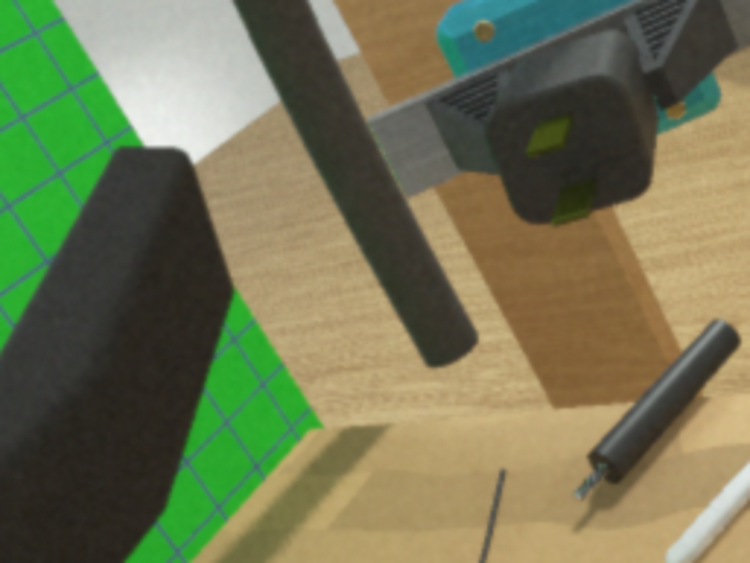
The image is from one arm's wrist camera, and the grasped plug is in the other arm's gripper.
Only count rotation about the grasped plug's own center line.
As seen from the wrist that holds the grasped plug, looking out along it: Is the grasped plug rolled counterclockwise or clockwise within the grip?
counterclockwise
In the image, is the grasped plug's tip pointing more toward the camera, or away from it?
toward
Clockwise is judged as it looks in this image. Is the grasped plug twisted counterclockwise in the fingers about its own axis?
no
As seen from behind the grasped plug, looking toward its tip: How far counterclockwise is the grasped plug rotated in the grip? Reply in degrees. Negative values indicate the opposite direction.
6
